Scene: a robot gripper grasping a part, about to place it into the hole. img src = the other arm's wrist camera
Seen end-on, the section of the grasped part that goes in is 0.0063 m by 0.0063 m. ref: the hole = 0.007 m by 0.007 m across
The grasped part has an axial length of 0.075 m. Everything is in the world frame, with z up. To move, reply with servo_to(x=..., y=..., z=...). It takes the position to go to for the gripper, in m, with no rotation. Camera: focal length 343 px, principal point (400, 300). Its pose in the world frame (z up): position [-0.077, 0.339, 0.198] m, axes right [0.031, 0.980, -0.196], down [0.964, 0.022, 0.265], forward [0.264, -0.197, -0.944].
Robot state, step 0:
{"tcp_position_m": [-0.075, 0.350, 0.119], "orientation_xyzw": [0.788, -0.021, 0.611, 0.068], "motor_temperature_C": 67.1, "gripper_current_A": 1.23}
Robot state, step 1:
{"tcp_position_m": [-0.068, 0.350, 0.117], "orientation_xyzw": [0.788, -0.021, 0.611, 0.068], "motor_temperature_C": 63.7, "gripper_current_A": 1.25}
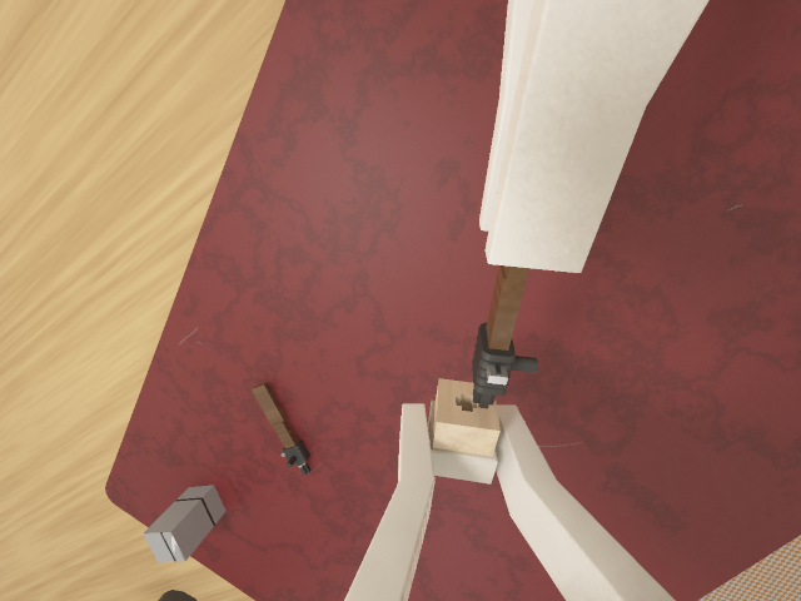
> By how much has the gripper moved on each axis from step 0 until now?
[0.007, 0.000, -0.002]
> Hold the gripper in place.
servo_to(x=-0.068, y=0.350, z=0.117)
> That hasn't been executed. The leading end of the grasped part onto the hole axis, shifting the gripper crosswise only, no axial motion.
servo_to(x=-0.069, y=0.346, z=0.116)
